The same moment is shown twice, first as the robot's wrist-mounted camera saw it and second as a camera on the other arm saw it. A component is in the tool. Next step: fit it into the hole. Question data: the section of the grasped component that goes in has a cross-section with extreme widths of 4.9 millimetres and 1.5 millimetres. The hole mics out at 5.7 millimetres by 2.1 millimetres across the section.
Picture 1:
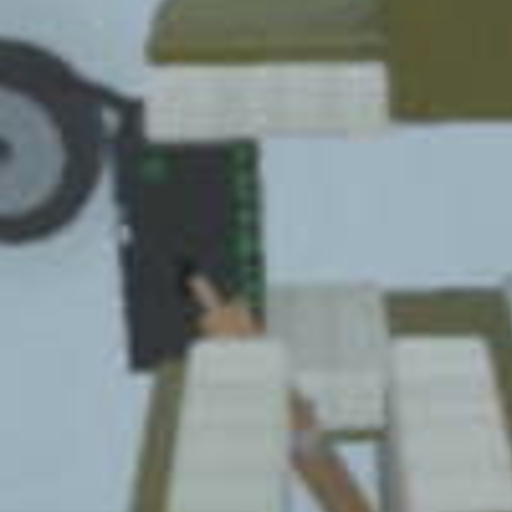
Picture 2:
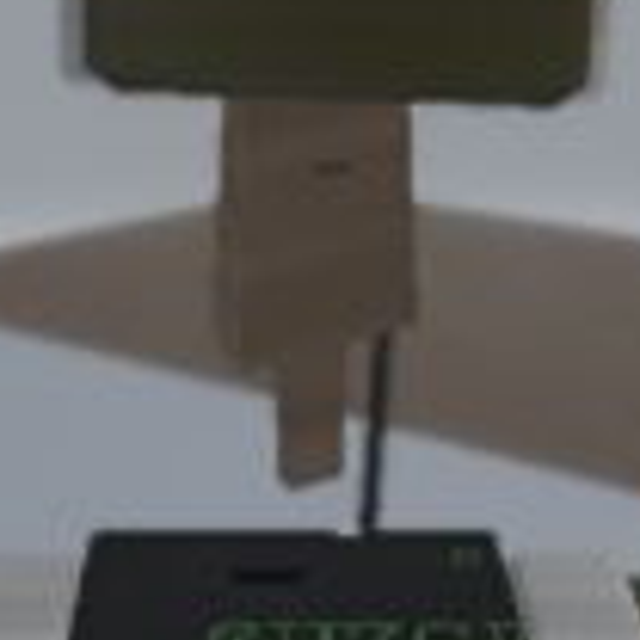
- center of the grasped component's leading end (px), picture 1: (204, 292)
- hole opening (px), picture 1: (187, 278)
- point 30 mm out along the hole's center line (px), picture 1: (165, 416)
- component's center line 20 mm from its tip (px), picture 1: (263, 381)
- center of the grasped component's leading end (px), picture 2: (313, 477)
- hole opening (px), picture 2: (268, 577)
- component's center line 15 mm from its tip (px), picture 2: (314, 308)
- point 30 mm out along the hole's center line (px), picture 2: (268, 168)
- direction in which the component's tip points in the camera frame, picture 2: [0.02, 0.68, 0.74]
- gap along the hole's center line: 9 mm
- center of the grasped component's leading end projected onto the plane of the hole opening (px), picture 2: (311, 596)
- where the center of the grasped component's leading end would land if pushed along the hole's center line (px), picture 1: (209, 255)

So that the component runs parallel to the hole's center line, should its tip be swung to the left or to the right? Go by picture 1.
right

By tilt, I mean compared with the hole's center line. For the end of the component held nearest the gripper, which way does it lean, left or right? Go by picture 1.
right

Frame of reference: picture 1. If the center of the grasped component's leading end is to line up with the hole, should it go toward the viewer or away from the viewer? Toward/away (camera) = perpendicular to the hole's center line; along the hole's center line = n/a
away

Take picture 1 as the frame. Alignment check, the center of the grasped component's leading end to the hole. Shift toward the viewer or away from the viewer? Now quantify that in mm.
away, 3 mm

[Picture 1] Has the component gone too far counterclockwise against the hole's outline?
Yes

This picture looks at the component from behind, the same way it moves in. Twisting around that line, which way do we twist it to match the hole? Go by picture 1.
Clockwise.

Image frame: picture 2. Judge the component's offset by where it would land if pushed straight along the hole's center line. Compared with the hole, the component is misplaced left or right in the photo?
Right

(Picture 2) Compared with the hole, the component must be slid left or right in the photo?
Left
